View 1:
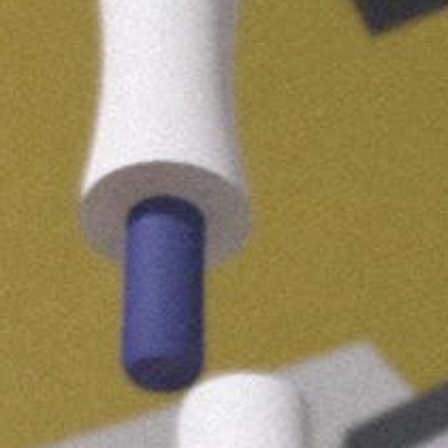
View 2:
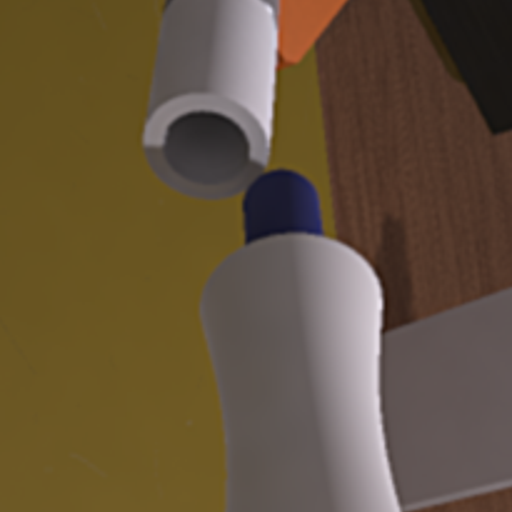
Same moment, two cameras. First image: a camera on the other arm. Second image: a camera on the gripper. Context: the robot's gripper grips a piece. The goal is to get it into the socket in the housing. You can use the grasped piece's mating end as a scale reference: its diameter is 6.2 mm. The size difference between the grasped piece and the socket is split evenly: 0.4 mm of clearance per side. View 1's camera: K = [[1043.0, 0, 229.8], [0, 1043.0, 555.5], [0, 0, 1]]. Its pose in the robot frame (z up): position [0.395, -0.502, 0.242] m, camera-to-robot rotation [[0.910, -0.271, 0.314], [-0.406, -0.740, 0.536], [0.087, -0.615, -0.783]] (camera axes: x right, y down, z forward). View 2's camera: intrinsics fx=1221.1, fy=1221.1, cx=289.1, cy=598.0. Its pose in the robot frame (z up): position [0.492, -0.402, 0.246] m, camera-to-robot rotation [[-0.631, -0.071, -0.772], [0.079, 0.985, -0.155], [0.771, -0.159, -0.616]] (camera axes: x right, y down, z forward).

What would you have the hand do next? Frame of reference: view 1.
Tilt the piece's tail end 7° farther from the camera, pivoting on its tip. Shift the piece 6.1 mm right and 3.1 mm farther from the camera. Then push it straight in.
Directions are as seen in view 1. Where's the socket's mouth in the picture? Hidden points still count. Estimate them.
[244, 416]
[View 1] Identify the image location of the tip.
[162, 375]
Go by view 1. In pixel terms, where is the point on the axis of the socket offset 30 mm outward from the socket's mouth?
[236, 143]
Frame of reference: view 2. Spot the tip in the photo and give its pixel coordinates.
[280, 197]
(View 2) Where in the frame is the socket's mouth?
[206, 148]
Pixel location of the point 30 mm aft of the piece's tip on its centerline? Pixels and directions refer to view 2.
[307, 471]
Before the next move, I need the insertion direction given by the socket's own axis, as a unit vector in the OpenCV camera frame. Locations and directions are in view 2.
[0.04, -0.85, 0.53]
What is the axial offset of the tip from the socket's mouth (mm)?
1.5 mm
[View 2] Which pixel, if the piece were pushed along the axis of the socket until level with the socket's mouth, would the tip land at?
[280, 185]
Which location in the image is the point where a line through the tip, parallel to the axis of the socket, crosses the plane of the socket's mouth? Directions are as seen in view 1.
[162, 391]
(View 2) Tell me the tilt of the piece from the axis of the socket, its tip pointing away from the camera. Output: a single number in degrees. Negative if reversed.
+5
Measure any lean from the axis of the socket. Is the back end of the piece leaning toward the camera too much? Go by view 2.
Yes
